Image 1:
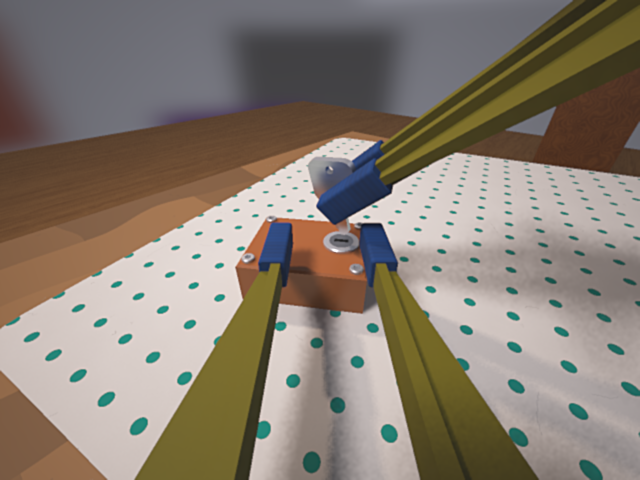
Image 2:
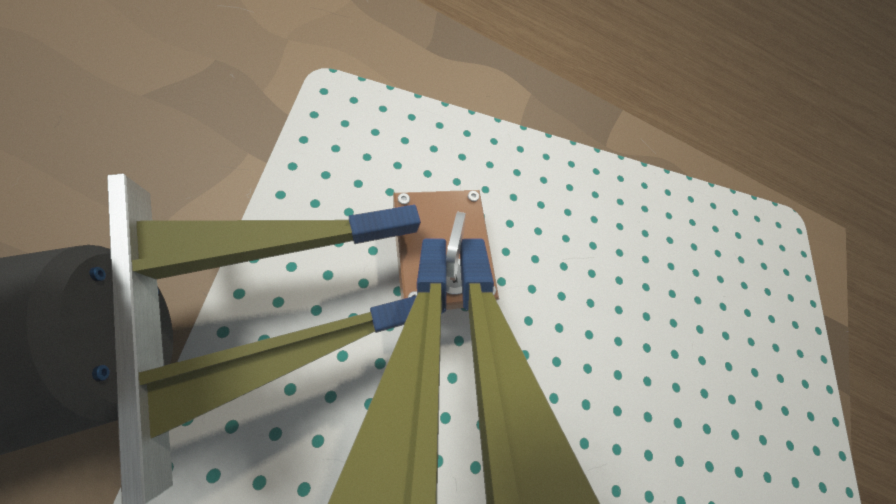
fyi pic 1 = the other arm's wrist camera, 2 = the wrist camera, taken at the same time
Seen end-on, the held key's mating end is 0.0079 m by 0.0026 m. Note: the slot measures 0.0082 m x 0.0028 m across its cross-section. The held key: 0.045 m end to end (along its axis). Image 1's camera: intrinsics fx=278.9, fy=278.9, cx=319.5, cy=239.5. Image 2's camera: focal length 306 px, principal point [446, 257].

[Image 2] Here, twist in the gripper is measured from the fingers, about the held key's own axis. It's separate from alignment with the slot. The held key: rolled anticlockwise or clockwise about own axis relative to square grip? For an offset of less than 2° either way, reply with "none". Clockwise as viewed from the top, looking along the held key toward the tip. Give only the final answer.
clockwise

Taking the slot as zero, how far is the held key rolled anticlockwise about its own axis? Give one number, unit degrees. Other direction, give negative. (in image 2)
-21.0

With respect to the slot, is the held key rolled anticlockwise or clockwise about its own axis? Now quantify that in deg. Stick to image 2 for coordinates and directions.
clockwise, 21.0°

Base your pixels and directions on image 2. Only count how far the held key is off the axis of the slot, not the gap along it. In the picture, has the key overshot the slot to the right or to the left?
It has overshot to the left.

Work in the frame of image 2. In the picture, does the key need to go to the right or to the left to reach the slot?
It needs to go to the right.

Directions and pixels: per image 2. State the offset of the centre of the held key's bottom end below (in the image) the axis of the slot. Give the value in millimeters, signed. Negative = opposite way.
+1.5

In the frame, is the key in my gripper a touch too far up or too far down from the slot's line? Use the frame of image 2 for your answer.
down

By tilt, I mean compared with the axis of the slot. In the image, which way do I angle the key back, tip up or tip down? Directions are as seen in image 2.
Tip up
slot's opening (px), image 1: [341, 240]
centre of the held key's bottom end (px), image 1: [343, 233]
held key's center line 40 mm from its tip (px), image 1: [331, 168]
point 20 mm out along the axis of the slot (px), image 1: [342, 209]
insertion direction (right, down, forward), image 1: [0.00, 0.82, 0.57]
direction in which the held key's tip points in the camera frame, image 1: [0.20, 0.73, 0.65]
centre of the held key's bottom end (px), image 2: [454, 275]
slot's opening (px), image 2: [454, 275]
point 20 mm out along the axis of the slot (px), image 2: [462, 266]
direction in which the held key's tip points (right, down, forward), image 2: [0.00, 0.43, 0.90]
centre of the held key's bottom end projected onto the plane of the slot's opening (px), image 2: [451, 278]
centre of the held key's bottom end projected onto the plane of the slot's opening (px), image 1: [343, 242]
